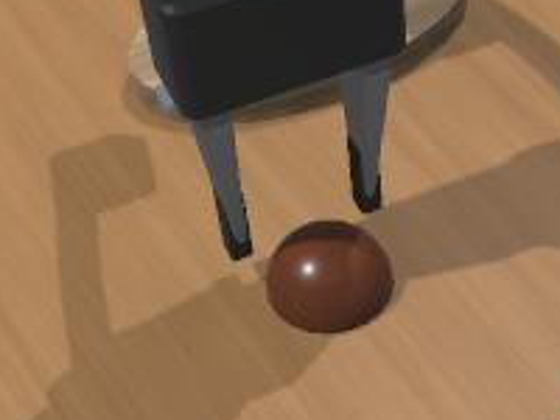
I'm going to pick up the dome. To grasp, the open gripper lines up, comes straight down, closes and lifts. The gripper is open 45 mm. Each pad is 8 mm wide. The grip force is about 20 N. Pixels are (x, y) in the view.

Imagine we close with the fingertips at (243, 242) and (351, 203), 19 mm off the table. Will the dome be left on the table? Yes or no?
Yes
